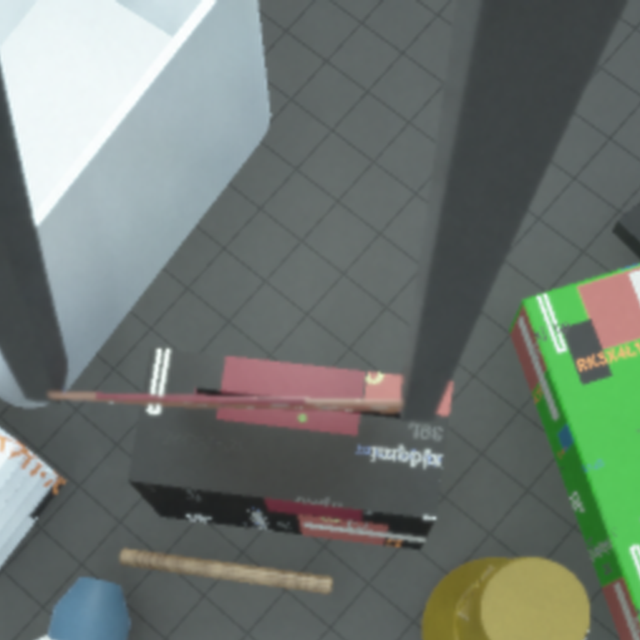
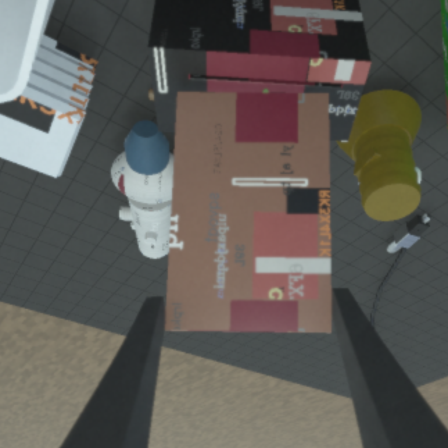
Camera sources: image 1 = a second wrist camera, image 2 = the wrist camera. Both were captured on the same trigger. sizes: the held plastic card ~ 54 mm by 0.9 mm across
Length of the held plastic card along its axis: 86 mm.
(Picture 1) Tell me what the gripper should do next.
Swing the held plastic card's back end 5 degrees right and 18 degrees away from the camera, pivoting on its tip. Twist it 5 degrees clockwise, as seen from its back end. Shift the held plastic card 5.3 mm right and 1.3 mm away from the camera. Then slide it straight in.
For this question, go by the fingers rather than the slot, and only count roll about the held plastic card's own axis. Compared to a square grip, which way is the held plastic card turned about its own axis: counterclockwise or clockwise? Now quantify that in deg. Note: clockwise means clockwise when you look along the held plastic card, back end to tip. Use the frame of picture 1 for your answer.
counterclockwise, 1 degree
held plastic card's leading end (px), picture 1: (283, 407)
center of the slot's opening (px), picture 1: (304, 403)
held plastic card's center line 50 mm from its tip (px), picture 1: (254, 403)
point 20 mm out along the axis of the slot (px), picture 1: (301, 373)
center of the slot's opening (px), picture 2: (266, 81)
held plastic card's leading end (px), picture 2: (253, 92)
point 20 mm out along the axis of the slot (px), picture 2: (268, 120)
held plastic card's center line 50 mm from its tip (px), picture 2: (250, 226)
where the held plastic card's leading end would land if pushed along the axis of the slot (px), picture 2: (252, 87)
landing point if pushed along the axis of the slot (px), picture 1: (283, 411)
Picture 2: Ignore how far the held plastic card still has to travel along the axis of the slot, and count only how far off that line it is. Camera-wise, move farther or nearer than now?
Nearer
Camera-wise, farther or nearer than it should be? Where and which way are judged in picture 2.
Farther
